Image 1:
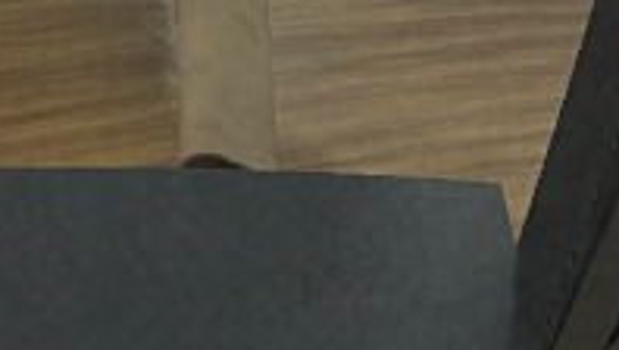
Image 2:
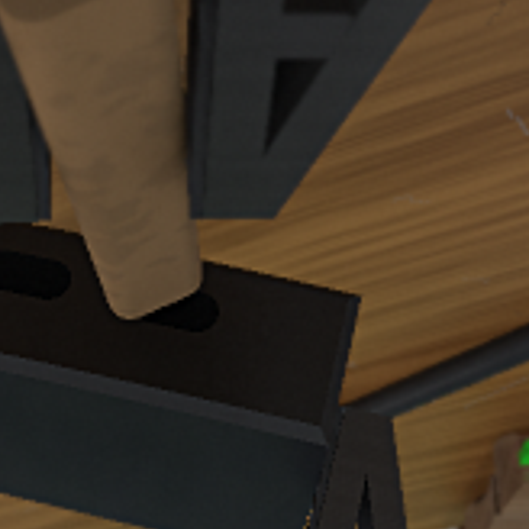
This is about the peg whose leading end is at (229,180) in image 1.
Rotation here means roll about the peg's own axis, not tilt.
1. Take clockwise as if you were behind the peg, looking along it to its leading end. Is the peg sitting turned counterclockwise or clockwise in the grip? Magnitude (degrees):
23° counterclockwise

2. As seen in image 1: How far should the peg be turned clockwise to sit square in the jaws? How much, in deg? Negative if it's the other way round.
-23

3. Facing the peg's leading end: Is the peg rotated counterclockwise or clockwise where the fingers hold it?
clockwise

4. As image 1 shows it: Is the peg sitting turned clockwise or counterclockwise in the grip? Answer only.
clockwise
